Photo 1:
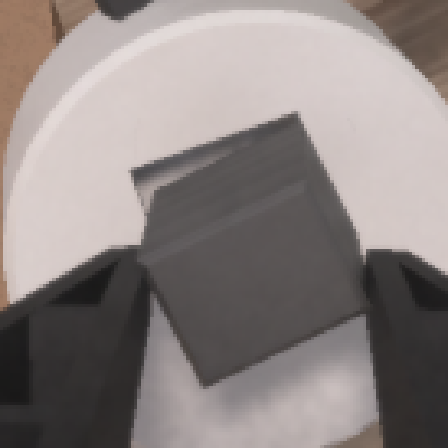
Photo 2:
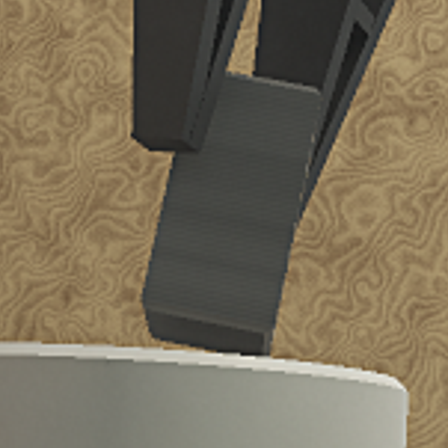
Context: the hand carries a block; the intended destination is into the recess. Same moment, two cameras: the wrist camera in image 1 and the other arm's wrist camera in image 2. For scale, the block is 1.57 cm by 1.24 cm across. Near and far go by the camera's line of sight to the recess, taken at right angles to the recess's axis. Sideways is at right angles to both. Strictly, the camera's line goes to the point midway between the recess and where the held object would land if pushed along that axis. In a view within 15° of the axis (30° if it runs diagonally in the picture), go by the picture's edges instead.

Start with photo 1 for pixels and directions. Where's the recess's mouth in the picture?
[235, 204]
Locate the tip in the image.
[256, 210]
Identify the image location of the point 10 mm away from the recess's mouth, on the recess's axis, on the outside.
[250, 241]
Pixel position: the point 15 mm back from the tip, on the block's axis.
[255, 255]
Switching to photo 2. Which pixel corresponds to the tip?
[206, 336]
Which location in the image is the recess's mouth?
[208, 370]
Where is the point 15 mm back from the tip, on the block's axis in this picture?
[238, 188]
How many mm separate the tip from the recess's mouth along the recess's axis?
3.1 mm
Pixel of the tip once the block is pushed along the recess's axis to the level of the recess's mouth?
[204, 368]
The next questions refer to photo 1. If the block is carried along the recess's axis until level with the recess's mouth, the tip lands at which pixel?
[251, 199]
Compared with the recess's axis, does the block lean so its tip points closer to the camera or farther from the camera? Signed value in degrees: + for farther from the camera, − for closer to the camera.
8
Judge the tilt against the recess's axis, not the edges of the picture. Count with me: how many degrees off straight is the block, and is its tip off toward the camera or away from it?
8 degrees, away from the camera.
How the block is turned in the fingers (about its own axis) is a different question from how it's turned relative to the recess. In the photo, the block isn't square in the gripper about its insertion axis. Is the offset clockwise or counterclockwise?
Counterclockwise
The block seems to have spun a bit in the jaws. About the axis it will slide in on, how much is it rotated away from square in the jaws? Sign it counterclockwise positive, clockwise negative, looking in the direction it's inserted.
27°
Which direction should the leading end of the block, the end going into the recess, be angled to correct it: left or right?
left
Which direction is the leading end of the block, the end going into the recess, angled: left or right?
right
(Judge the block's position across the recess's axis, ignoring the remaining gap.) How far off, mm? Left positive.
-1.7 mm
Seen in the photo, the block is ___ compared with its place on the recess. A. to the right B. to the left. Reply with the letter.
A
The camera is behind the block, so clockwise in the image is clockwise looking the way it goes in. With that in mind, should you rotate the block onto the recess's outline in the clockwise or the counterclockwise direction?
Rotate it in the clockwise direction.
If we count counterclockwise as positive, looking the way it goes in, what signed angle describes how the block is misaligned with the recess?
8°
